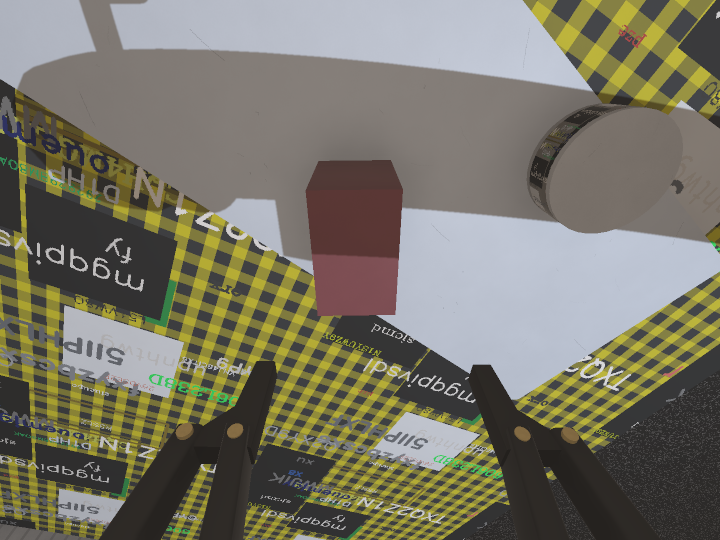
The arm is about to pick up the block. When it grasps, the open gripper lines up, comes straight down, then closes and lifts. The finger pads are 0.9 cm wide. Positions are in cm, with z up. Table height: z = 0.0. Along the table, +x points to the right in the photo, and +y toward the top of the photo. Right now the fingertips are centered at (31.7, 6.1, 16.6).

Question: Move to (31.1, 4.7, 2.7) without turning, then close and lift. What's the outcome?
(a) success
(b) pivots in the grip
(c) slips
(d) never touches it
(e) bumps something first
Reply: a
